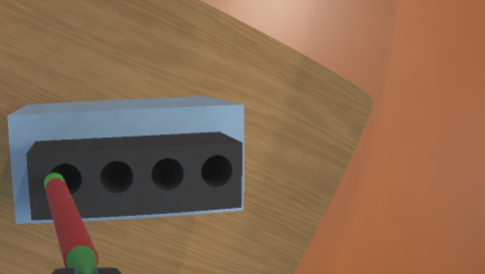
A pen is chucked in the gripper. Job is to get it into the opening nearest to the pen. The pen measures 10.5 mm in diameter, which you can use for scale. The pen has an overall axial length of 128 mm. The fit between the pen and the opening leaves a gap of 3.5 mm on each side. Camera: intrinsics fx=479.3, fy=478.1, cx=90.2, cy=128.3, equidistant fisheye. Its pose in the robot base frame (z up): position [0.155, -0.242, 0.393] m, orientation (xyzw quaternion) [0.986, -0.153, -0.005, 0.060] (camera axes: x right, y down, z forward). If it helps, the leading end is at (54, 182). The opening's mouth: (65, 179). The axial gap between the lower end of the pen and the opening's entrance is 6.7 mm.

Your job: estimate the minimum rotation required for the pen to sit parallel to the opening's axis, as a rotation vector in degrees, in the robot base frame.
[-2, -8, 0]

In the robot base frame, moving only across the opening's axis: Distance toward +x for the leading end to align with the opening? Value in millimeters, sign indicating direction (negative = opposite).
5.1

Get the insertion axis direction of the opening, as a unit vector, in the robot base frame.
[0.00, 0.00, -1.00]

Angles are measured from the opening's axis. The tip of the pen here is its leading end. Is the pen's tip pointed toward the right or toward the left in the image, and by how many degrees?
Toward the left, 8°

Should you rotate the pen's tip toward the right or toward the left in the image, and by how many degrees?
Toward the right, 8°

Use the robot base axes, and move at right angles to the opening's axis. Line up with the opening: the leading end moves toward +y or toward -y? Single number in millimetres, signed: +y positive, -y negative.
-1.7

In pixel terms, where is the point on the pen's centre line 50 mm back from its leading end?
(63, 208)

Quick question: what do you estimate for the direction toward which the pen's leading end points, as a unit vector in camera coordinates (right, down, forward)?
[-0.15, -0.11, 0.98]

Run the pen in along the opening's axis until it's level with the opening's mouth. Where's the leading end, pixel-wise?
(55, 179)

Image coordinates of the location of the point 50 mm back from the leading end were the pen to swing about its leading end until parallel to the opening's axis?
(46, 210)

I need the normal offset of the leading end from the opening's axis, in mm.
5.4 mm
